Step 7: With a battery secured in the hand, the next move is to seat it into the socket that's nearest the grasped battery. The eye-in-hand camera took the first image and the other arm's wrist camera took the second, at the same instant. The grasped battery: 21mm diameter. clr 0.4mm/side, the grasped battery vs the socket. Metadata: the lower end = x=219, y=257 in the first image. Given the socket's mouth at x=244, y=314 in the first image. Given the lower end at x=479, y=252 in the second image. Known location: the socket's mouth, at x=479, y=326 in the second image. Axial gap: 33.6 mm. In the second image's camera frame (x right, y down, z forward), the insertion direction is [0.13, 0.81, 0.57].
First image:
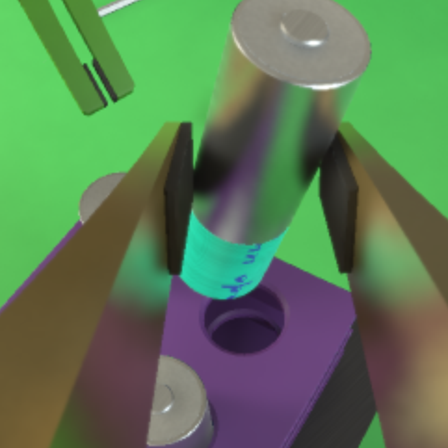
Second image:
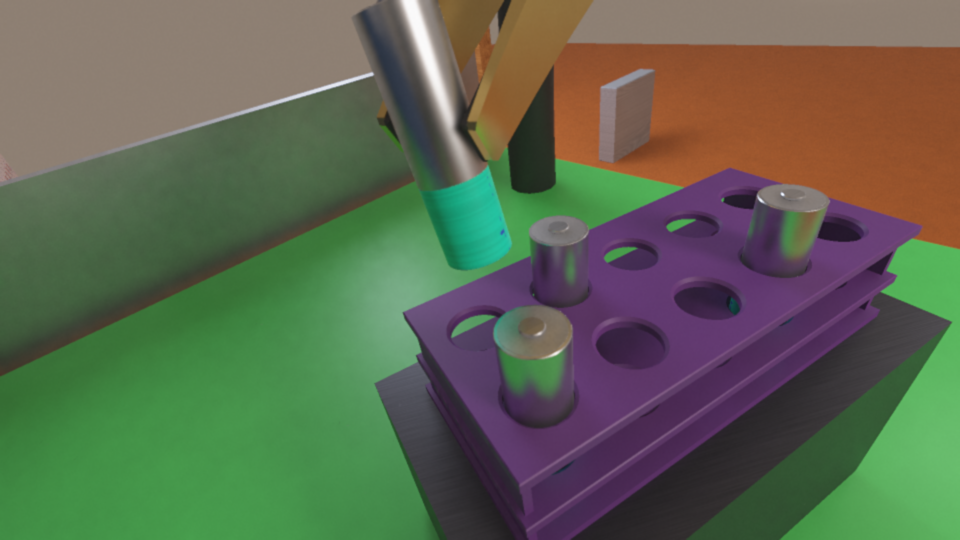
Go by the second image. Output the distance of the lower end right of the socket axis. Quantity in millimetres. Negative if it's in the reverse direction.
+4.4
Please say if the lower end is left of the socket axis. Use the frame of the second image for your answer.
no
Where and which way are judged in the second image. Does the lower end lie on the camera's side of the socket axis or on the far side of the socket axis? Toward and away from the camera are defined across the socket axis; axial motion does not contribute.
camera's side
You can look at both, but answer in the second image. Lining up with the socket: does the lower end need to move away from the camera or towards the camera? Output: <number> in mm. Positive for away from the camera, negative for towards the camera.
+3.5
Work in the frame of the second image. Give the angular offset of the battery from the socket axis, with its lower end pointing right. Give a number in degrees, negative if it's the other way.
+9
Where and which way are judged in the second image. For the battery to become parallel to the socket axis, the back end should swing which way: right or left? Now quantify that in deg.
right, 9°
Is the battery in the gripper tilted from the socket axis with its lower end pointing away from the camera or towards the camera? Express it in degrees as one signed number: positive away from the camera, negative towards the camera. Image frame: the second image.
-7
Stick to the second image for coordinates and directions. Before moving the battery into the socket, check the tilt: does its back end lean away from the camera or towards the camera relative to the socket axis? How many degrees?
away, 7°
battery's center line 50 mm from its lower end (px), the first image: x=271, y=119
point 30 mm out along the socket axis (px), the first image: x=244, y=265
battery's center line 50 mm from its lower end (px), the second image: x=422, y=88
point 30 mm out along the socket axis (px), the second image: x=466, y=258
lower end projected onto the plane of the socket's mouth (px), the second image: x=492, y=331
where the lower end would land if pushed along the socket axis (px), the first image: x=223, y=314
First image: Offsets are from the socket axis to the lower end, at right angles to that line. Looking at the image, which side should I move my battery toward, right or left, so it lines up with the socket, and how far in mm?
Right, 5.6 mm
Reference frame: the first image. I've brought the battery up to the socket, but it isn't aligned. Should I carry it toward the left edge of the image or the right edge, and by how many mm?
The right edge, 5.6 mm
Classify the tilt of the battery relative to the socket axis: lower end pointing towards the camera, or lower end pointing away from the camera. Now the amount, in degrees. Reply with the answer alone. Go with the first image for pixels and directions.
away, 1°
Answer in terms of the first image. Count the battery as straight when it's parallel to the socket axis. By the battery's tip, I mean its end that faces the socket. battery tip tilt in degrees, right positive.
-11
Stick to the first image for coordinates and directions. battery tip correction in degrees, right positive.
11
